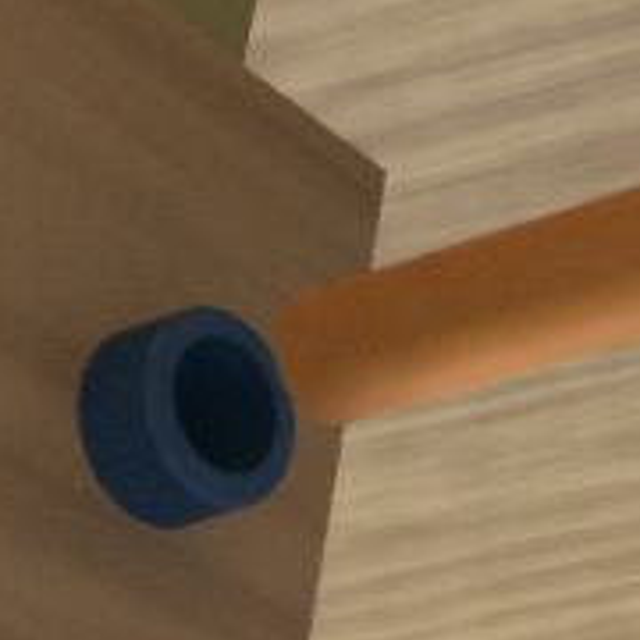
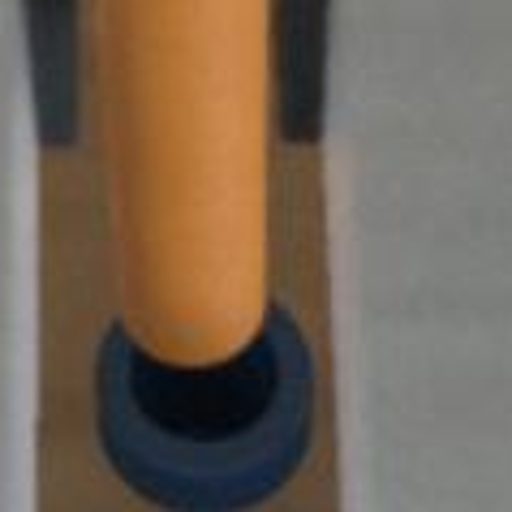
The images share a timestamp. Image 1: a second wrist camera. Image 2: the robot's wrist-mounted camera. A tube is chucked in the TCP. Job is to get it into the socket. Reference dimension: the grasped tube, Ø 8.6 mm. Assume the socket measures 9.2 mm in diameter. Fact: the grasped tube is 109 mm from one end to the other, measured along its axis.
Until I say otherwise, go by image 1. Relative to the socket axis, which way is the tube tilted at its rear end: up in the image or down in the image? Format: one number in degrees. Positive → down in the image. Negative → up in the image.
1
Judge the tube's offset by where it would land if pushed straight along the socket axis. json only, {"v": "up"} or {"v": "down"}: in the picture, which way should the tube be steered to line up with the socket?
{"v": "down"}
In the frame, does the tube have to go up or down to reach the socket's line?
It has to go down in the frame.
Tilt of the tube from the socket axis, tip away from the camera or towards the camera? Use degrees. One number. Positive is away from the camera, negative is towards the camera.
1
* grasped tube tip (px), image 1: (324, 358)
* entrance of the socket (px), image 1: (226, 404)
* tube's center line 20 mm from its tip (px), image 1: (579, 280)
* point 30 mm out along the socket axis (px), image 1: (607, 280)
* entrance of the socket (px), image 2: (203, 372)
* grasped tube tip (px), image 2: (191, 297)
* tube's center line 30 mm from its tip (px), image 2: (181, 39)
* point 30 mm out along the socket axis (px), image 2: (198, 119)
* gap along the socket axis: 0.85 cm
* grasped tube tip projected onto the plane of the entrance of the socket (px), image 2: (193, 363)
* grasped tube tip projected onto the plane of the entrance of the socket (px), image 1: (221, 392)
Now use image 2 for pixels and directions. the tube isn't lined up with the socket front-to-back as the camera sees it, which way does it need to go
forward, toward the camera
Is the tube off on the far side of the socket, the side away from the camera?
Yes
